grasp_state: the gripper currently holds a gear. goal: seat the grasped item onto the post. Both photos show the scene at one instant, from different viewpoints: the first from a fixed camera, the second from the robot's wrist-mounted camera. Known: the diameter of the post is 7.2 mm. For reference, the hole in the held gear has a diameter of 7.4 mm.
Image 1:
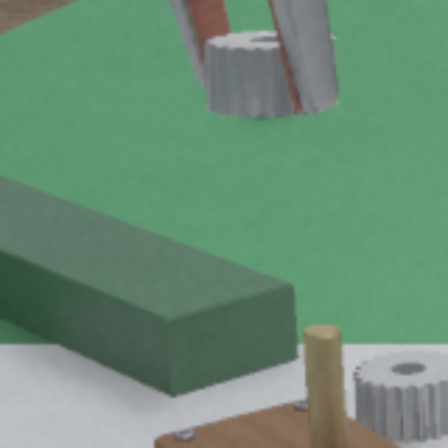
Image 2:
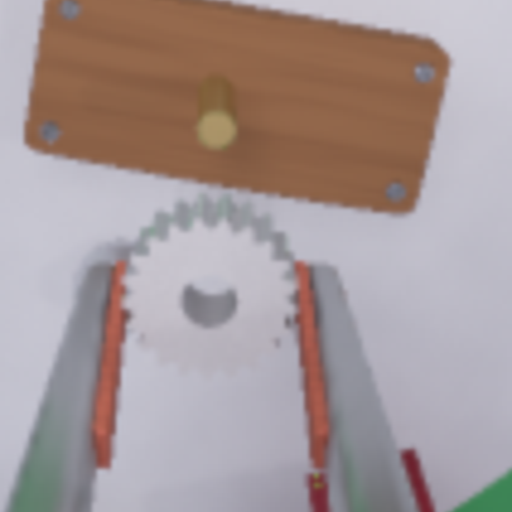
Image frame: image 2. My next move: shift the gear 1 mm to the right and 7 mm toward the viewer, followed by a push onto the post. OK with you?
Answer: Not yet. Swing the gear's tail end 2 degrees to the right and 4 degrees away from the viewer, pivoting on its leading end. Then make that move, and slide it straight on.
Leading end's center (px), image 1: [272, 106]
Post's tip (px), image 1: [321, 329]
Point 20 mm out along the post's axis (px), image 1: [314, 225]
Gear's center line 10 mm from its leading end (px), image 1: [269, 50]
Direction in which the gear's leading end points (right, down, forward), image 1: [0.02, 0.98, 0.18]
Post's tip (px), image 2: [216, 131]
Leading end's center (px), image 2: [212, 270]
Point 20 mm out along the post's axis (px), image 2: [217, 167]
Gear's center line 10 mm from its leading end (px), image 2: [209, 296]
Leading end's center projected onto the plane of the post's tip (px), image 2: [212, 169]
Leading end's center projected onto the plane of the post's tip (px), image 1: [288, 339]
